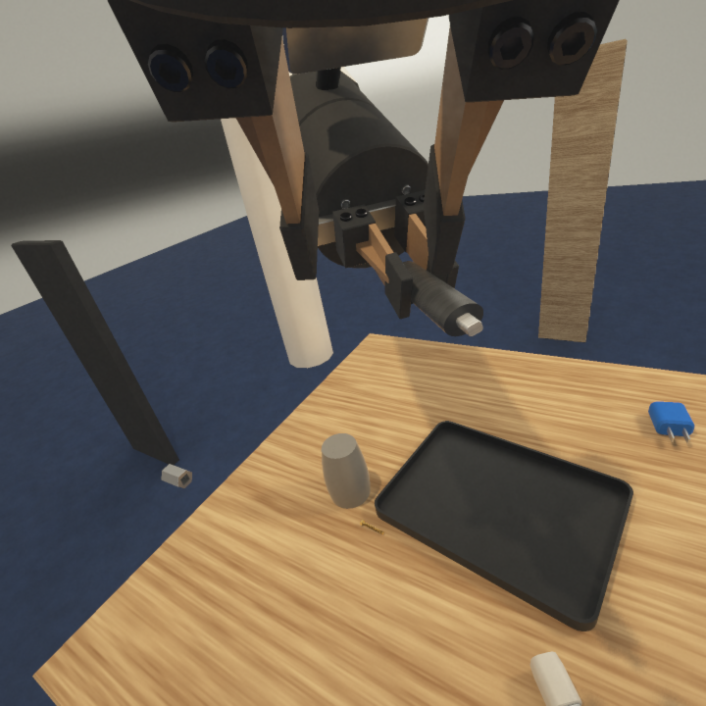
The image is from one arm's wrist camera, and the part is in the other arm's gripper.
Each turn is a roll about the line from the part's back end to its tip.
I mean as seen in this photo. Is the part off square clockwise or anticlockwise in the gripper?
Anticlockwise
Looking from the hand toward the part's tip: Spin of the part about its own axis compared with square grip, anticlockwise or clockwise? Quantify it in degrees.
Clockwise, 16.1°
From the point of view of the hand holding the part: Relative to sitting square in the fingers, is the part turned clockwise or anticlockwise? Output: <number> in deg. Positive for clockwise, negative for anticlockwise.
+16.1
